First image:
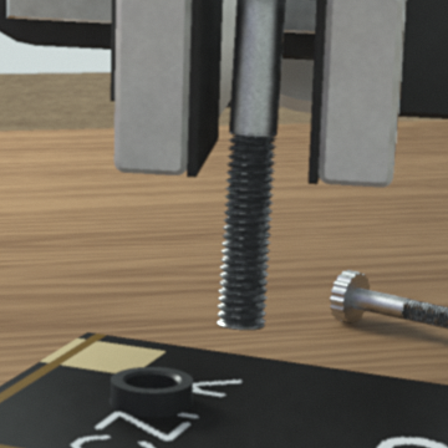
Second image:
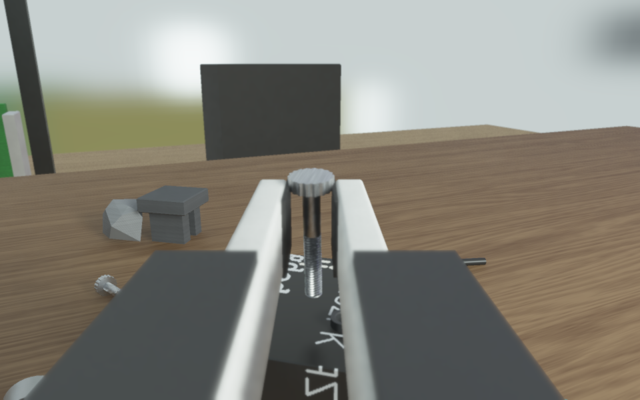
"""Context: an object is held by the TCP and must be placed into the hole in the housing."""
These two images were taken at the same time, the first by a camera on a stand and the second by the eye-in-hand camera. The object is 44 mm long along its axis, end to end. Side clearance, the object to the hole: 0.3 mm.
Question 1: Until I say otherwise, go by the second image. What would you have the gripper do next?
Tilt the object's top 7° away from the camera, pivoting on its lower end. Move the object 11.0 mm right and 1.4 mm towards the camera. Then guide it straight in.
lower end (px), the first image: (241, 326)
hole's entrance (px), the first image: (152, 379)
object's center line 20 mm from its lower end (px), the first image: (251, 161)
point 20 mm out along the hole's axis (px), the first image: (155, 222)
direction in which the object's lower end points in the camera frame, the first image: [-0.06, 0.98, 0.19]
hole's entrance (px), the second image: (345, 316)
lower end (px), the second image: (313, 293)
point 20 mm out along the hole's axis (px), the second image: (346, 264)
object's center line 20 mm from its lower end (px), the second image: (312, 242)
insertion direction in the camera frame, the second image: [0.00, 0.96, 0.28]
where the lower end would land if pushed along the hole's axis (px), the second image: (313, 314)
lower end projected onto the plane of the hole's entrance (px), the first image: (238, 389)

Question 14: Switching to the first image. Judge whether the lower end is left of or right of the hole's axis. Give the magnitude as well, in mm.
10.7 mm right

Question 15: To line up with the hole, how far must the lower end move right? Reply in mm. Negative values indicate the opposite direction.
-10.7

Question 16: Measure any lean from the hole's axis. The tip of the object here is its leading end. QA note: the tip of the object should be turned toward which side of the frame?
Right

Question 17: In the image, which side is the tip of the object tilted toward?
Left
